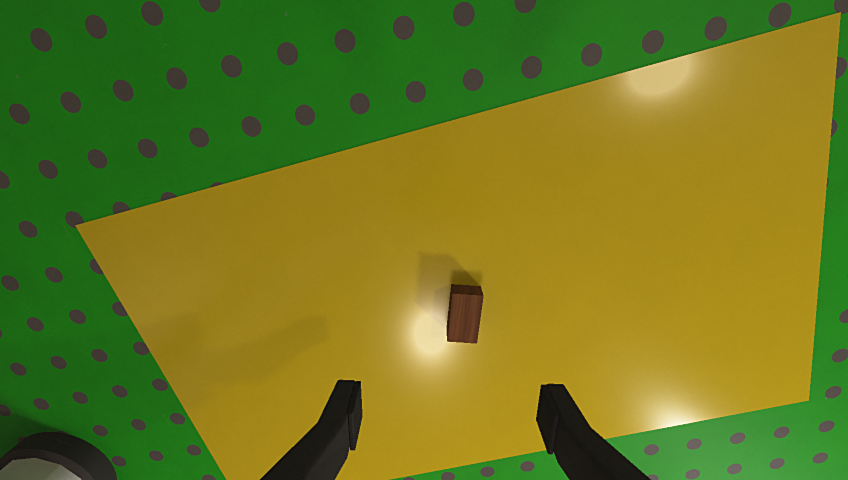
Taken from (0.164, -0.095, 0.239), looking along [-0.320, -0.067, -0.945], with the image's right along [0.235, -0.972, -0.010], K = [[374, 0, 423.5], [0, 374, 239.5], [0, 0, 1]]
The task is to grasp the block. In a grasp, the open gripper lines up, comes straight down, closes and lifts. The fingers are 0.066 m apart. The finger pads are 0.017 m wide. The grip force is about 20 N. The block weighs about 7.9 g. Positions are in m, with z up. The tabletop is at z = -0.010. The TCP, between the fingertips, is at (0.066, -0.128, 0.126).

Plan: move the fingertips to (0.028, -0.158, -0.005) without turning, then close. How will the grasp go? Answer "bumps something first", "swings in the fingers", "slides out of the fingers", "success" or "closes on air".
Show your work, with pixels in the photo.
Open fingertips: (421, 318) and (510, 319)
Their height above the table: 0.005 m
Way in: clear.
The fingers overlap it by 0.010 m from their tips.
Width at the pads: 0.021 m
Once gripped, the pads press on it head-on.
Weight: about 7.9 g
Center of mass: (464, 313), 0.006 m horizontally from the middle of where it's gripped
The pads can hold that.
Answer: success

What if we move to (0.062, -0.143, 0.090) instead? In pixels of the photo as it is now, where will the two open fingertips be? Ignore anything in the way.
(404, 356) and (544, 358)

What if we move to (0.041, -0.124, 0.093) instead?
(357, 386) and (495, 388)

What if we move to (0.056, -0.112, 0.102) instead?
(333, 368) and (482, 371)

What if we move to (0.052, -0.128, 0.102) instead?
(365, 381) and (512, 384)

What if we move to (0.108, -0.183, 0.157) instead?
(571, 398) and (815, 403)

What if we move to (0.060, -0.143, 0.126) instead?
(398, 417) and (571, 421)

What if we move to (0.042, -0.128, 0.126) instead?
(350, 445) and (517, 448)

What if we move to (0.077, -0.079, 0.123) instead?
(237, 343) and (418, 347)
